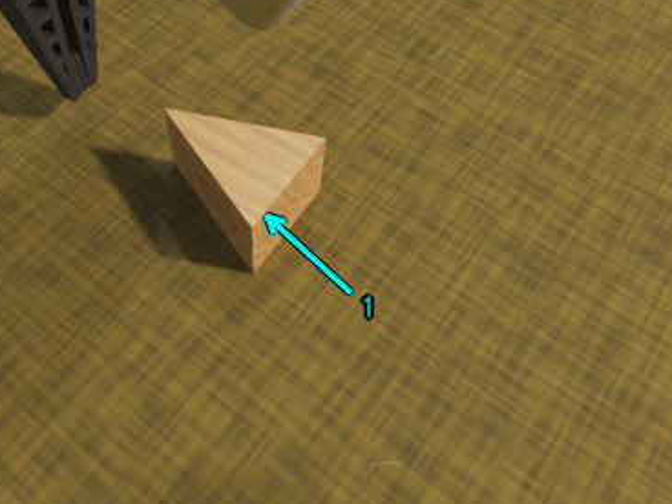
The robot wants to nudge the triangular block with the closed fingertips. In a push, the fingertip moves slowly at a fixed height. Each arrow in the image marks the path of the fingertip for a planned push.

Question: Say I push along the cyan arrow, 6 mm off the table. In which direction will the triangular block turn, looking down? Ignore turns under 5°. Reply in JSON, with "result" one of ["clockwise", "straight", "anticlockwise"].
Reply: {"result": "straight"}
